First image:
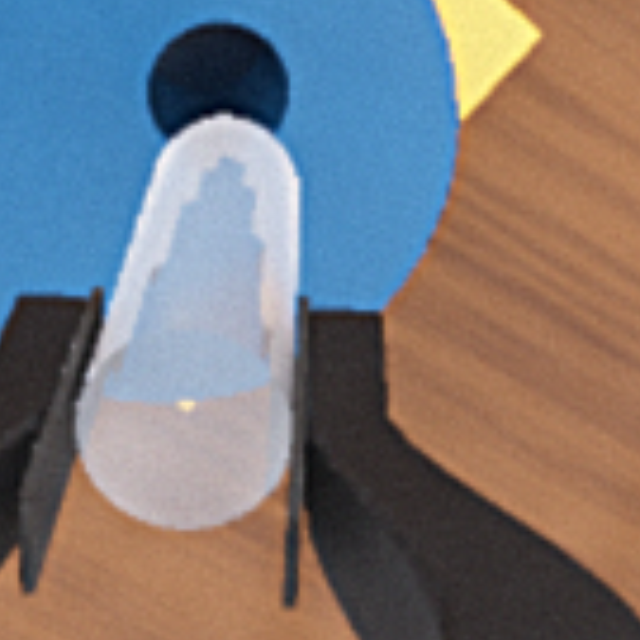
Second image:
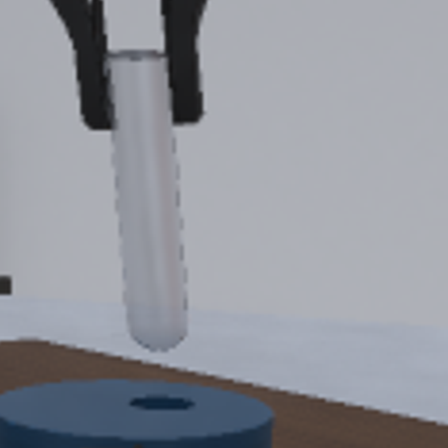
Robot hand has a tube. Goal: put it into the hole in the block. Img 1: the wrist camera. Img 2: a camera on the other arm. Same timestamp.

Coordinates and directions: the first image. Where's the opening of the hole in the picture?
[218, 93]
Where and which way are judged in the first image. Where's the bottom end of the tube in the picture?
[228, 171]
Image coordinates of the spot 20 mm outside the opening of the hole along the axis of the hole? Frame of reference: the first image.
[231, 147]
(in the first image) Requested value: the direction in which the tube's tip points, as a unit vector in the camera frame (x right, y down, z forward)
[0.03, -0.34, 0.94]
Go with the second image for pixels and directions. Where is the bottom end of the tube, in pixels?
[160, 350]
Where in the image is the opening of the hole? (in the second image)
[162, 403]
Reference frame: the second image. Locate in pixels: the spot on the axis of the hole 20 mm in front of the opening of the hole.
[164, 321]
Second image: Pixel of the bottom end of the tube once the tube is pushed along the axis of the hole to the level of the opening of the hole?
[158, 407]
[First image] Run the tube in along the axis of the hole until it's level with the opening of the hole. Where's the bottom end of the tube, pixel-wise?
[219, 133]
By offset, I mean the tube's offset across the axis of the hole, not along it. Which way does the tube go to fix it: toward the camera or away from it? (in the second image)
Away from the camera, 5 mm.
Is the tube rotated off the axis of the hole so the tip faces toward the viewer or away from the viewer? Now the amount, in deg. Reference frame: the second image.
5° toward
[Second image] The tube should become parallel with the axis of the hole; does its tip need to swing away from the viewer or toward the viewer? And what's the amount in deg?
5° away
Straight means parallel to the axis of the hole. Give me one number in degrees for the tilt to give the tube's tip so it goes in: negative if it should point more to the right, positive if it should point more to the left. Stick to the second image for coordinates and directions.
+6°
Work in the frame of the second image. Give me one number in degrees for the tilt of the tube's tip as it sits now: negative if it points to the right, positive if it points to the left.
-6°
